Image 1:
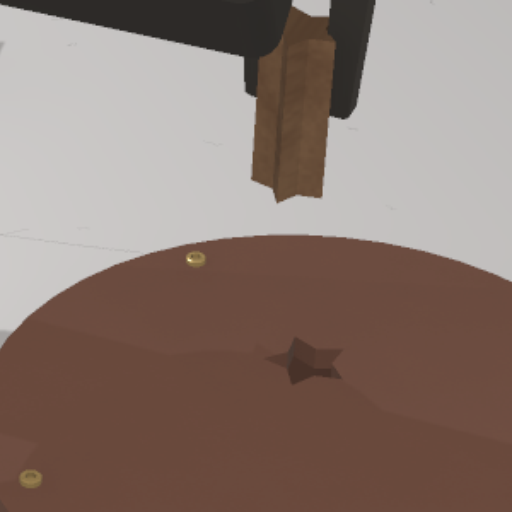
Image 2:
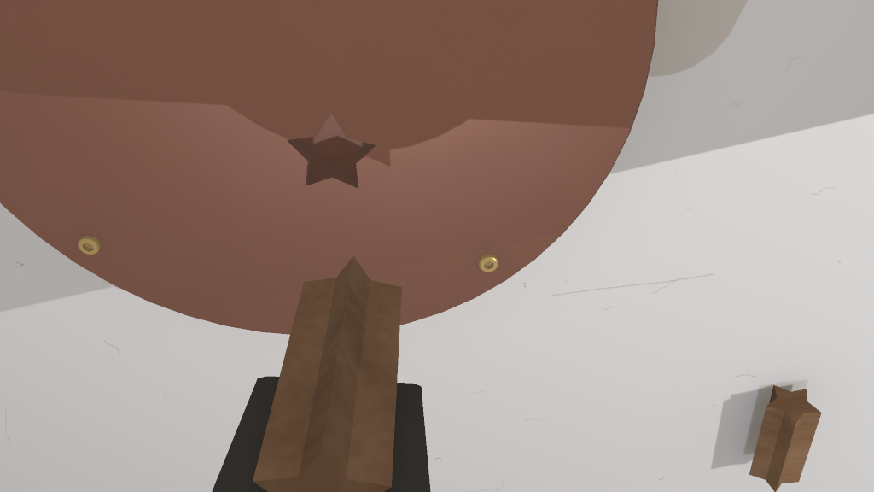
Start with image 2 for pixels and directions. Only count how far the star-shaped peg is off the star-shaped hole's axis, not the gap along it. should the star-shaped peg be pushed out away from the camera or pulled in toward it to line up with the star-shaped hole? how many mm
pulled in toward the camera, 1 mm
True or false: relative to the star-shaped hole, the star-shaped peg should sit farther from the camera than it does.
False
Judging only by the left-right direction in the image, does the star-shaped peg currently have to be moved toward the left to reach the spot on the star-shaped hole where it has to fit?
Yes
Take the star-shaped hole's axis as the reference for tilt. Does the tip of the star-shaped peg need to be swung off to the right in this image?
No.
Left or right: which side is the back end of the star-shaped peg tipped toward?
Left
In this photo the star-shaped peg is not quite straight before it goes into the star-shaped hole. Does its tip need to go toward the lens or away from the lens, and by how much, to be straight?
Toward the lens, 3°
